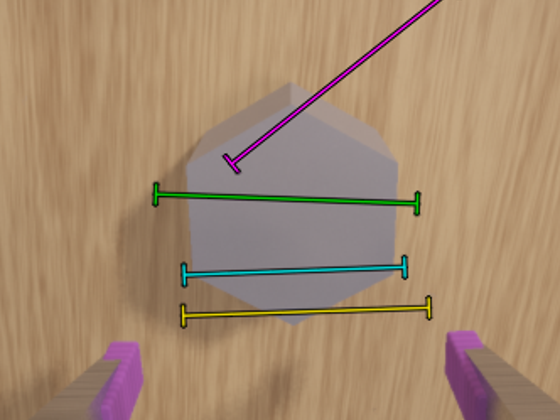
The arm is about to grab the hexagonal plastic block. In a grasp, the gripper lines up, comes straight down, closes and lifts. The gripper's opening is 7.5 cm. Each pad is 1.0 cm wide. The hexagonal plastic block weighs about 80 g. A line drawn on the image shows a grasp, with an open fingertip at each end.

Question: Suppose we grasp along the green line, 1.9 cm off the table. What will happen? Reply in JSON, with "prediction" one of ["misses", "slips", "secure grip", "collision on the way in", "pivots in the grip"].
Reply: {"prediction": "secure grip"}
